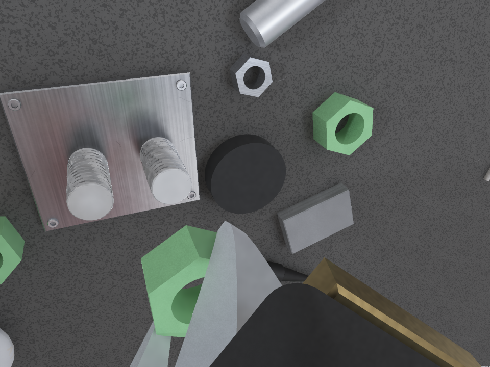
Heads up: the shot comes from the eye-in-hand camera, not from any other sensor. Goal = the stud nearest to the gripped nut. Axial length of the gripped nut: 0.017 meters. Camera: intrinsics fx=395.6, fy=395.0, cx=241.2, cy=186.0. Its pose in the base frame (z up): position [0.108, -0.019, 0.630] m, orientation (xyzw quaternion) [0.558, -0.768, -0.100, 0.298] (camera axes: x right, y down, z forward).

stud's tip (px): (172, 187)
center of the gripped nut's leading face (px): (190, 266)
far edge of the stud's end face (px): (177, 202)
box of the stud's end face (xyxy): [152, 170, 191, 203]
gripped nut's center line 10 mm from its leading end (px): (197, 286)
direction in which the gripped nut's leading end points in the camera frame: [-0.35, -0.49, 0.80]
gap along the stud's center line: 54.8 mm
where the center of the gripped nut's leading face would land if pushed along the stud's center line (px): (161, 190)
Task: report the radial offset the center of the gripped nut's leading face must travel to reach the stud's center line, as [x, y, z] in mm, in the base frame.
[-0.6, -4.8, 0.0]
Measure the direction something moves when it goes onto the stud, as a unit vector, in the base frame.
[0.00, 0.00, -1.00]
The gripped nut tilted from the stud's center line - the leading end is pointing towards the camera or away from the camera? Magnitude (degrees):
0.0 deg
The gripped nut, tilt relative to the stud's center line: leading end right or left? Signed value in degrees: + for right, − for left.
0.0
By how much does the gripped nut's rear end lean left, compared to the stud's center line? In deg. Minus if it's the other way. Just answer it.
0.0
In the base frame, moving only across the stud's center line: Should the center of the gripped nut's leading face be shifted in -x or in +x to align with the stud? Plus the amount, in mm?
0.6 mm -x
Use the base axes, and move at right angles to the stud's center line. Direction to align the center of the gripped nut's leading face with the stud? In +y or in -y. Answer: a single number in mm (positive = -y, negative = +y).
4.8
